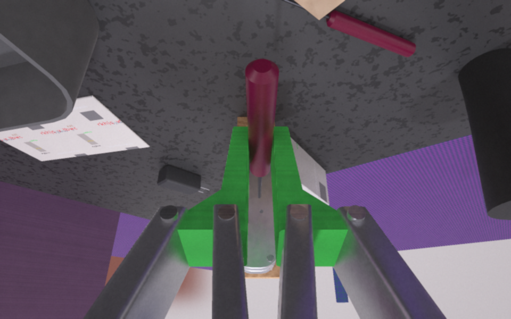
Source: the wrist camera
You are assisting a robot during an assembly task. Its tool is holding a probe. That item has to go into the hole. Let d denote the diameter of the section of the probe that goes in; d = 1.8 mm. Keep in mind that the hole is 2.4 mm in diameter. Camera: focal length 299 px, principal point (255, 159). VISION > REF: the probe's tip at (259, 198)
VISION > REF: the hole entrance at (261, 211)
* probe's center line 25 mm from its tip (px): (259, 180)
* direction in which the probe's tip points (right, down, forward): [0.00, 0.45, 0.89]
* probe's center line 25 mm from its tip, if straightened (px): (259, 180)
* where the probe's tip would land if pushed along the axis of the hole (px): (258, 213)

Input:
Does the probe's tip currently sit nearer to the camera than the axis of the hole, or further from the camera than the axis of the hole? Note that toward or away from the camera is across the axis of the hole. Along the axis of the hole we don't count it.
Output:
nearer

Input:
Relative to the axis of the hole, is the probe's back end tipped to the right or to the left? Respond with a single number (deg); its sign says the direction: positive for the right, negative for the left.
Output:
0
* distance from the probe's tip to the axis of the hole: 2 mm
